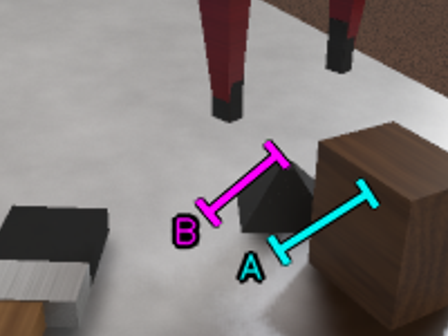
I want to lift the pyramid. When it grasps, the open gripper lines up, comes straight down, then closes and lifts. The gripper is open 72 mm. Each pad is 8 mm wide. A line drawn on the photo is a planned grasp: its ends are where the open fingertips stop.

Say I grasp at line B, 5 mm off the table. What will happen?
It slips out of the fingers as they lift.
